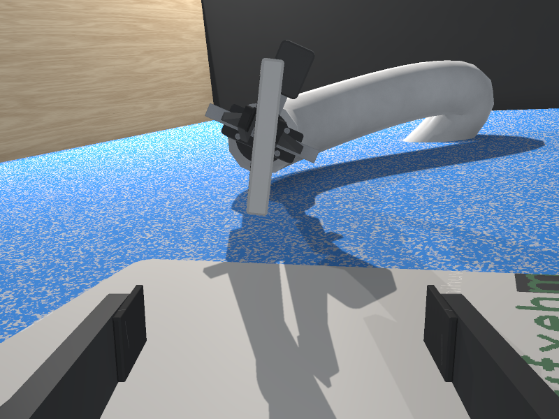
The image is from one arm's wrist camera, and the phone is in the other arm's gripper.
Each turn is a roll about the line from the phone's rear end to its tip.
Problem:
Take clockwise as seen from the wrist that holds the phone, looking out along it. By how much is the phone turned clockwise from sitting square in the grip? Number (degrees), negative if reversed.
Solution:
16.8

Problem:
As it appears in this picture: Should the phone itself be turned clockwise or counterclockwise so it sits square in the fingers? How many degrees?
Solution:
Clockwise, 16.8°
